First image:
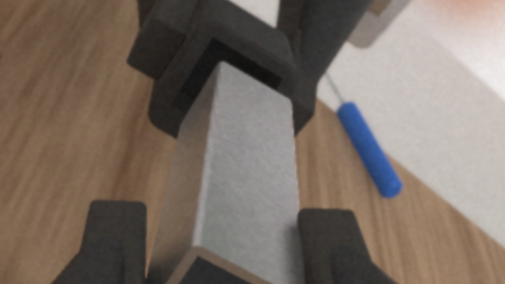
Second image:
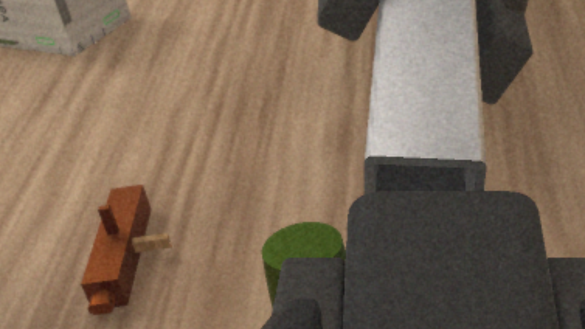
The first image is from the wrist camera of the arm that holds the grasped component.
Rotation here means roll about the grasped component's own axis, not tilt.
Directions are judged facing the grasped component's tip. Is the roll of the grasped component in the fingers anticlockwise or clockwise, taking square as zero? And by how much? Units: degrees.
Anticlockwise, 26.8°
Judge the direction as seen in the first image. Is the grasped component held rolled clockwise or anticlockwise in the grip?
Clockwise
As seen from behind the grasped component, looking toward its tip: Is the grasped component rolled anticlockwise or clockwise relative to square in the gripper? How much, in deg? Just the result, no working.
Clockwise, 26.8°
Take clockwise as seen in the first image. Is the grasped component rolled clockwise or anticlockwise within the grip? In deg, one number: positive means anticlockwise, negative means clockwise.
-26.8
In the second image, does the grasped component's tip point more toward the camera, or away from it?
Toward
